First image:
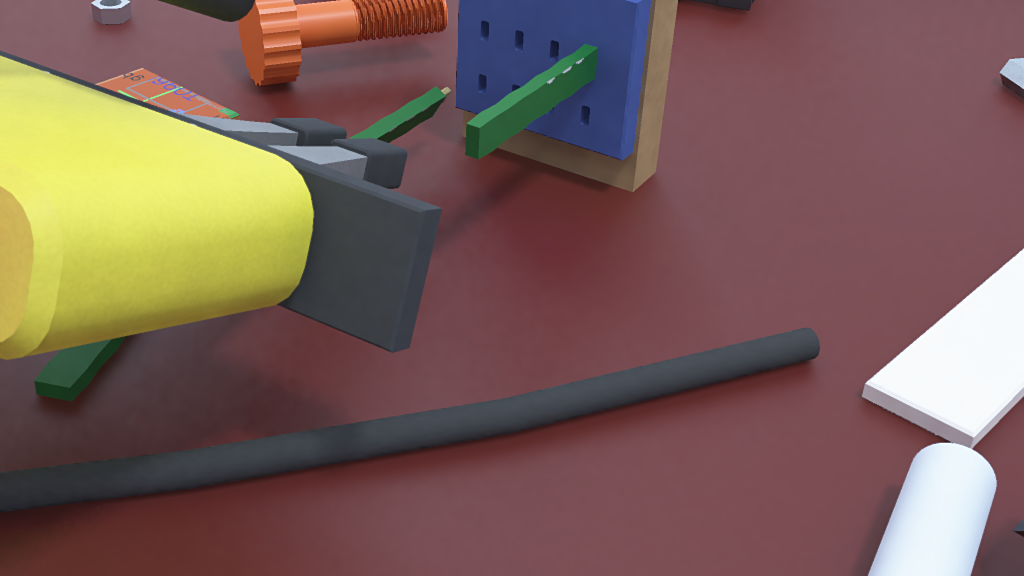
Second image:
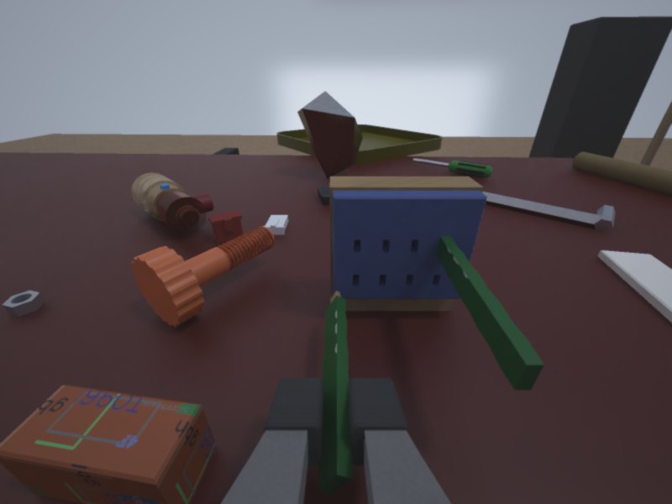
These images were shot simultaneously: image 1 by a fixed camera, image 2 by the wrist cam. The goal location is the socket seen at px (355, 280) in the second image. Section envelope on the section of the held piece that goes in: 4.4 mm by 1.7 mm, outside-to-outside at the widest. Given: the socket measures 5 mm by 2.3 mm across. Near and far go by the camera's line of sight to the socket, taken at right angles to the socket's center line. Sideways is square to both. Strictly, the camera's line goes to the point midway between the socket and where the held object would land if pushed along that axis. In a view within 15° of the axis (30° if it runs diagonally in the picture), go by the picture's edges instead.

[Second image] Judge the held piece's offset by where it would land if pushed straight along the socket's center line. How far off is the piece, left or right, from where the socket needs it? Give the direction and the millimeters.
7 mm left
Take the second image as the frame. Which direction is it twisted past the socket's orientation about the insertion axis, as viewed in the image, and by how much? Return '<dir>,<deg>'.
clockwise,30
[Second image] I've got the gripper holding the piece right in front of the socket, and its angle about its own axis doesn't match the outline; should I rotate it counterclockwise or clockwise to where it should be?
Rotate it 30° counterclockwise.
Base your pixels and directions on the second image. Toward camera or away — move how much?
3 mm toward the camera.
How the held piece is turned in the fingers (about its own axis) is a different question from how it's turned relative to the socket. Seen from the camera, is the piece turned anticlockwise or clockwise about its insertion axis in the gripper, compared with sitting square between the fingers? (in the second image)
Clockwise
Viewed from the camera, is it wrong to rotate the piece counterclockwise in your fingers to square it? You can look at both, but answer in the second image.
No
